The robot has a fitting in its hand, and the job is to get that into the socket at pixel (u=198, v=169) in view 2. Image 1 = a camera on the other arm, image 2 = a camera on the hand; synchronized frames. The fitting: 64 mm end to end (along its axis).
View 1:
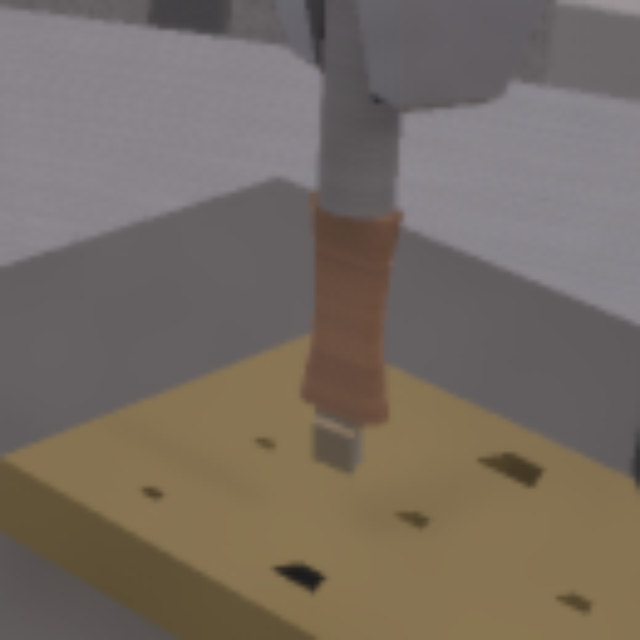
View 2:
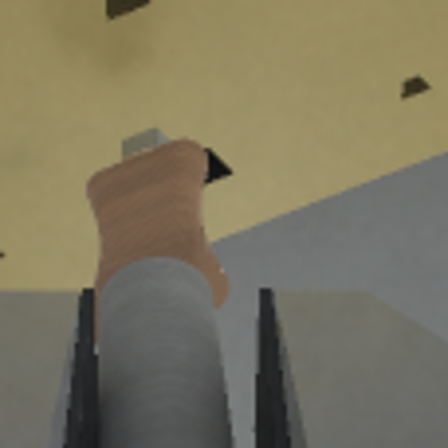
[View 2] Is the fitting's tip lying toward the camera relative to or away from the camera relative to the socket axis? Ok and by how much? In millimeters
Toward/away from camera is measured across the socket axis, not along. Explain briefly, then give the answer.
View 2: tip at (145, 146), socket at (198, 169)
View 1: tip at (340, 463), socket at (302, 575)
Let g be the gap along the axis, d the offset away from view 2's camera, and s the offset to the right in view 2
s ≈ -3.9 mm
In view 2 it looks -2.9 mm out along the axis: 0.39 g + 0.92 d + 0.04 s = -2.9
In view 1 it looks 10.9 mm out along the axis: 0.86 g - 0.34 d - 0.39 s = 10.9
Solving: g = 8.3 mm, d = -6.5 mm
=> toward, 6.5 mm
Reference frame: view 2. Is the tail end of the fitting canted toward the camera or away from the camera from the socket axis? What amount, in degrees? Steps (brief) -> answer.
If it were straight, the fitting would be seen about 22° from end-on
It's seen about 23° from end-on
Its tail end leans 23 - 22 = 1° away from the camera, so its tip points toward the camera
=> away, 1°
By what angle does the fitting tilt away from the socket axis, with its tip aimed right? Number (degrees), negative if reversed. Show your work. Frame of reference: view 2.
Tip at (145, 146)
30 mm back along its center line: (158, 337)
If it were straight, that would be at (176, 325)
The difference has a component of 20.8 px left
At about 16.56 px/mm, that's 20.8 / 16.56 = 1.3 mm
Its tail end leans asin(1.3 / 30) = 2° that way, so its tip points right
=> 2
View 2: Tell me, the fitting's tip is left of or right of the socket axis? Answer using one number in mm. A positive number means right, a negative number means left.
-3.9
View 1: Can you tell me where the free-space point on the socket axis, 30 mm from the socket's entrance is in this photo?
(333, 281)
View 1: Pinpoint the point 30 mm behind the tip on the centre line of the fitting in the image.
(358, 162)
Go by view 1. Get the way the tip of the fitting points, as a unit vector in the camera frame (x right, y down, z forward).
[0.01, 0.89, 0.45]
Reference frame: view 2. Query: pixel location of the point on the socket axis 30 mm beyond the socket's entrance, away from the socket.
(241, 336)
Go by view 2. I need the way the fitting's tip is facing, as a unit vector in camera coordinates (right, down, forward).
[-0.05, -0.55, 0.83]
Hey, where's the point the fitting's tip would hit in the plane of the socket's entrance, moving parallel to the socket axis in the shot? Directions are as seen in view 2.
(138, 111)
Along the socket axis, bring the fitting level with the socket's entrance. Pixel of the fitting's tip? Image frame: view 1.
(331, 539)
